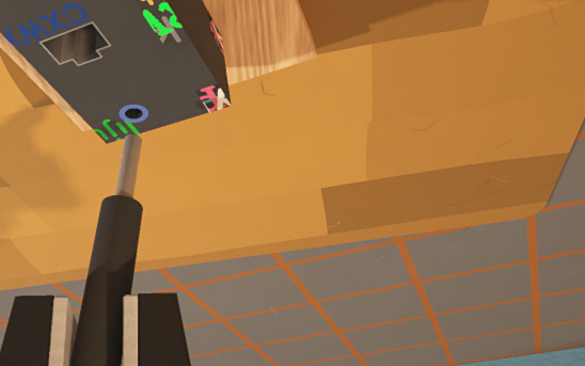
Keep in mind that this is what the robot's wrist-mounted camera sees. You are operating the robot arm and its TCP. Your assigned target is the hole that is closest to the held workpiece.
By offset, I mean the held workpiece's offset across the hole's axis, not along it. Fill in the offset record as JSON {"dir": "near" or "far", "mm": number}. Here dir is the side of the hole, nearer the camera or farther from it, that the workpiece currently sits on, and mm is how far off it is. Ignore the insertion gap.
{"dir": "near", "mm": 2.2}
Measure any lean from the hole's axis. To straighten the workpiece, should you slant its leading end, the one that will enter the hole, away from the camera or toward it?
toward
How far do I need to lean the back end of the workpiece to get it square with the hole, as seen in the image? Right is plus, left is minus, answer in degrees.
8°
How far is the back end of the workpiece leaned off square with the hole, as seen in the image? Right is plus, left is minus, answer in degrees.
-8°
